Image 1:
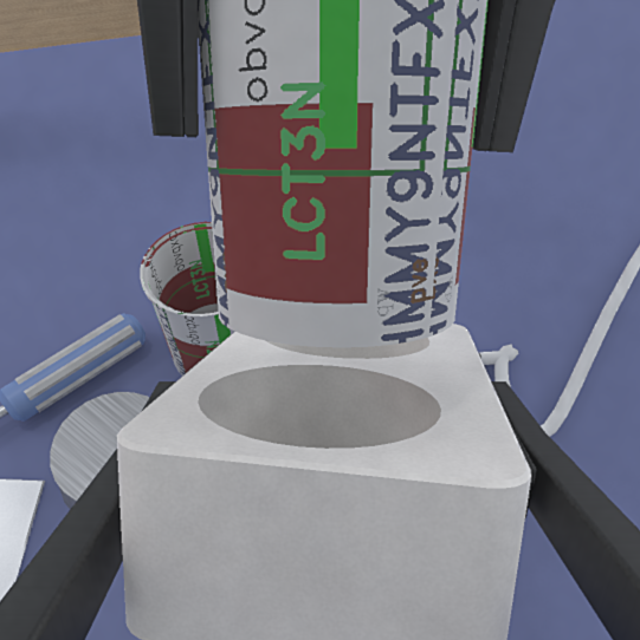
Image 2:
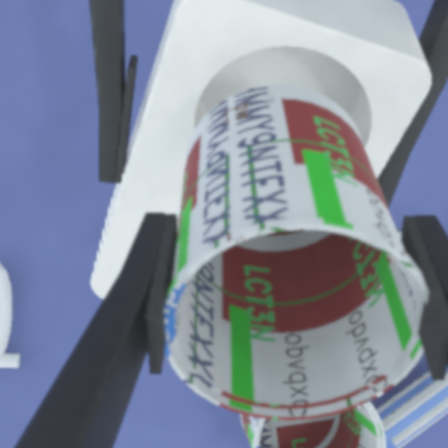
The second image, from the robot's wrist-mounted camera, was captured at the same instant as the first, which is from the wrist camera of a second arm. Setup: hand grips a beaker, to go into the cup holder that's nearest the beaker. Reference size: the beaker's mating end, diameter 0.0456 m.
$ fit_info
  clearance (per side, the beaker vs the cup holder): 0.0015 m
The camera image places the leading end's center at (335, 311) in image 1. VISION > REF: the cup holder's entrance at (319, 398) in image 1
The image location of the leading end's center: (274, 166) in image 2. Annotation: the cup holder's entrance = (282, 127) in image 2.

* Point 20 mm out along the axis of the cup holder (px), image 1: (323, 301)
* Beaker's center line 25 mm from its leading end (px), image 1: (337, 179)
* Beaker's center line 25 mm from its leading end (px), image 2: (281, 225)
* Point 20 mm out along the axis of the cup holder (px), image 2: (284, 169)
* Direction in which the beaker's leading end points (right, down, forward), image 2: [0.00, -0.57, 0.82]
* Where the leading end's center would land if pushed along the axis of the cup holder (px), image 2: (272, 128)
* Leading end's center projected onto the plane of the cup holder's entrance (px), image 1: (331, 397)
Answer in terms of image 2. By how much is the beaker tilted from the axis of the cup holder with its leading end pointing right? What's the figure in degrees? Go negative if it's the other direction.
-3
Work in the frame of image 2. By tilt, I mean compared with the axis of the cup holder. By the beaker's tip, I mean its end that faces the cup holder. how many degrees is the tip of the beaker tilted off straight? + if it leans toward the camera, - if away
-3°
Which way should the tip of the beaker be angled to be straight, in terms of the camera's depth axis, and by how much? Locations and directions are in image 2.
Toward the camera, 3°
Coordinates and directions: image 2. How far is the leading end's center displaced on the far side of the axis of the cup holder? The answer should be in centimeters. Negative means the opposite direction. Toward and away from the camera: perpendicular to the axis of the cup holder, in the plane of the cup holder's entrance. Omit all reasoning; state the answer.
0.00
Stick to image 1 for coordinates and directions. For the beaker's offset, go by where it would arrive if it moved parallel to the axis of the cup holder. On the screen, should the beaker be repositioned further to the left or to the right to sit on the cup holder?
It should be repositioned further to the left.
